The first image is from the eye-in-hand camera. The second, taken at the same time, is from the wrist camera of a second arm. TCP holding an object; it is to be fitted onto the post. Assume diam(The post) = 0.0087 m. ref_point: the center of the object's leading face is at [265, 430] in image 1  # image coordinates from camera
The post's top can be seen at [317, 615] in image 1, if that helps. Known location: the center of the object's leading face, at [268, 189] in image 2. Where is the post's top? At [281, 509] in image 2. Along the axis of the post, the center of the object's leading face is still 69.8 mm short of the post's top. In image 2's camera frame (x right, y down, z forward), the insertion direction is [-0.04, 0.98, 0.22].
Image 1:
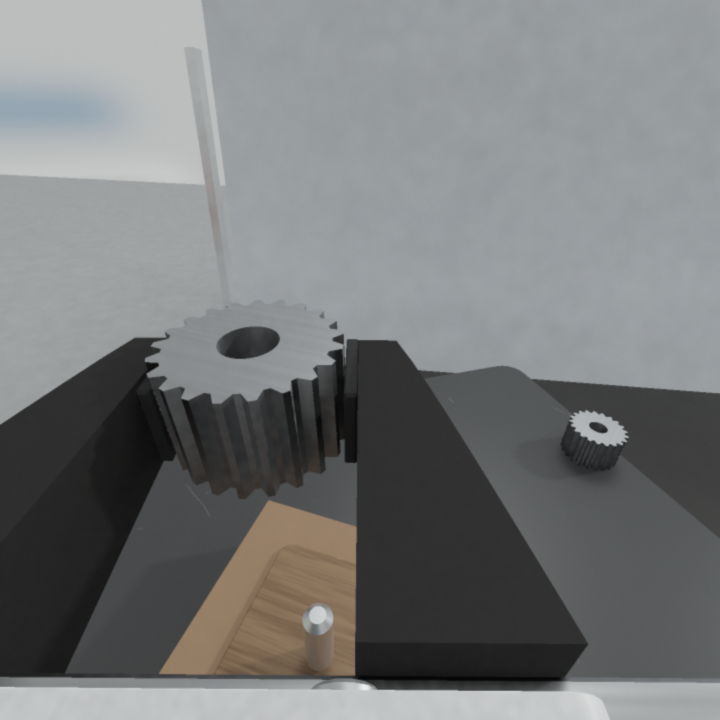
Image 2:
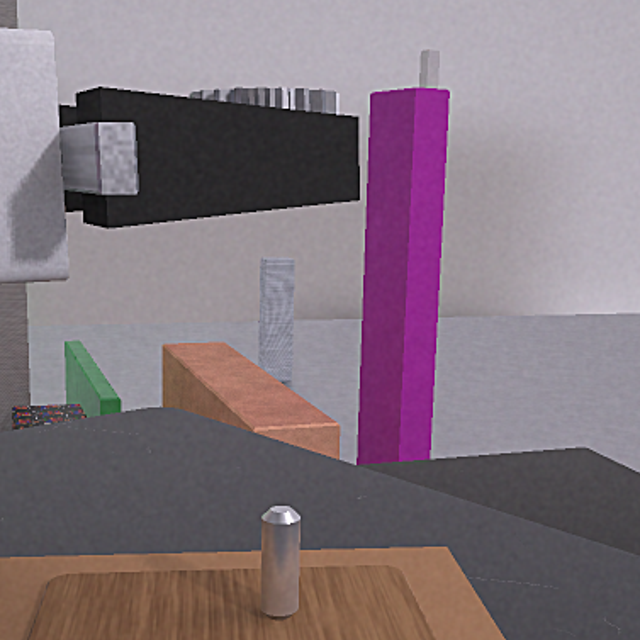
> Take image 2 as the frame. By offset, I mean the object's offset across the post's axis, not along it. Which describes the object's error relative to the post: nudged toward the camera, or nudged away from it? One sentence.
It's nudged away from the camera.
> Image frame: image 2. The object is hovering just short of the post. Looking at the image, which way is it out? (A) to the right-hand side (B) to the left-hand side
B
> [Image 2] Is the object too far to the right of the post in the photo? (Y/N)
N
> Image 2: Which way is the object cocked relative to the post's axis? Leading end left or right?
Right
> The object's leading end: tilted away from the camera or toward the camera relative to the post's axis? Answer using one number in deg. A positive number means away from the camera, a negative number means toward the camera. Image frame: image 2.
-2
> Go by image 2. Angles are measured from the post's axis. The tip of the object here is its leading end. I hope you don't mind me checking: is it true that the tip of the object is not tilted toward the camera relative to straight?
No
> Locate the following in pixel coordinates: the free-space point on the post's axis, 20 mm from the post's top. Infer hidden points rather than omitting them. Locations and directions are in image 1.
[316, 574]
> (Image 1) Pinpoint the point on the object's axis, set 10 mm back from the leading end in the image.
[257, 388]
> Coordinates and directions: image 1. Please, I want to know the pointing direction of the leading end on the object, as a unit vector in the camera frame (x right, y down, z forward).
[0.02, 0.83, 0.56]
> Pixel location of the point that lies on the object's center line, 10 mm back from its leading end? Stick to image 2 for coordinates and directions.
[266, 142]
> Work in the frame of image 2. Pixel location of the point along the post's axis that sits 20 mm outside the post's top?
[283, 422]
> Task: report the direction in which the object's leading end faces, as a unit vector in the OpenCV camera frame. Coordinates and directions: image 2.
[0.01, 0.98, 0.19]
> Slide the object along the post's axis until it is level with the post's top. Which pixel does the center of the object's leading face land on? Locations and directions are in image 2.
[262, 498]
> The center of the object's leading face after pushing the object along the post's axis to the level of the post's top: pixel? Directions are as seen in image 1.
[287, 618]
